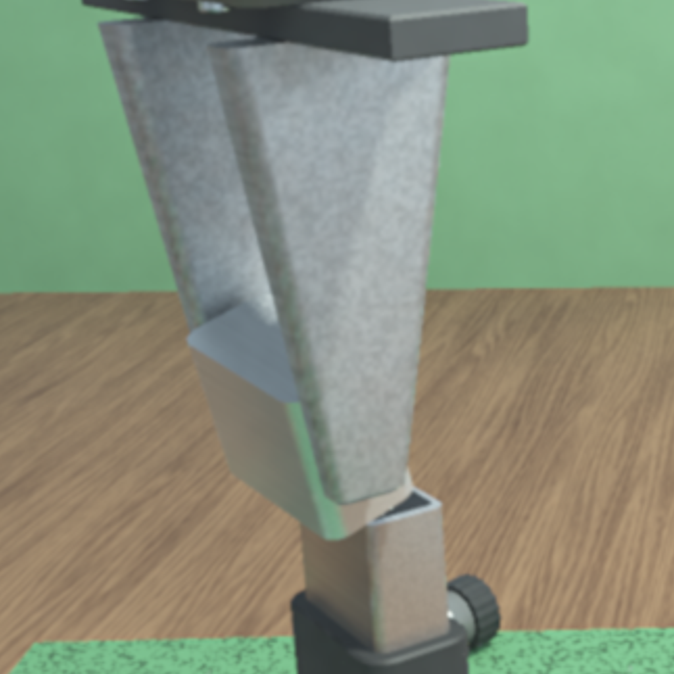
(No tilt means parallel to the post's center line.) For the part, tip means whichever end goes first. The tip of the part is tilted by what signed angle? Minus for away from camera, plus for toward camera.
-15.5°
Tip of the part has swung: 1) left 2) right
2
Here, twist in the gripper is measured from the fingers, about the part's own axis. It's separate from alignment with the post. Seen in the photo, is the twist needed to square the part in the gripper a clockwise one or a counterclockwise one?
It's a clockwise twist.
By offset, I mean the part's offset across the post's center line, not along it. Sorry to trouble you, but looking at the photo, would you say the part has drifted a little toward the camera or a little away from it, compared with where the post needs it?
toward
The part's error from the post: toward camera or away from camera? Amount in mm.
Toward camera, 11.4 mm.
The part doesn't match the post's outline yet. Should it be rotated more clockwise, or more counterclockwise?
It should be rotated more clockwise.
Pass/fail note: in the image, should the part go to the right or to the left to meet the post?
To the right
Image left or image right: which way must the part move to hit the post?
Image right
